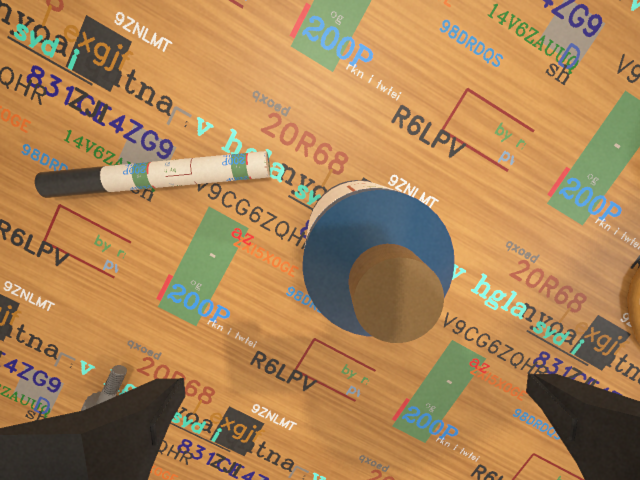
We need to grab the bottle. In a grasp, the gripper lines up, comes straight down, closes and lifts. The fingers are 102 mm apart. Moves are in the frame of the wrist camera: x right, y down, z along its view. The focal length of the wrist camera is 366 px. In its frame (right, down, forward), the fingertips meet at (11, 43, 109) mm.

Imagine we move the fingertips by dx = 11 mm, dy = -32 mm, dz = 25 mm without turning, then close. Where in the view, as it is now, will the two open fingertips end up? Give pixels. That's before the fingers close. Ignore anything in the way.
(240, 272) and (518, 269)

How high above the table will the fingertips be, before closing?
109 mm

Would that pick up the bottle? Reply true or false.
true
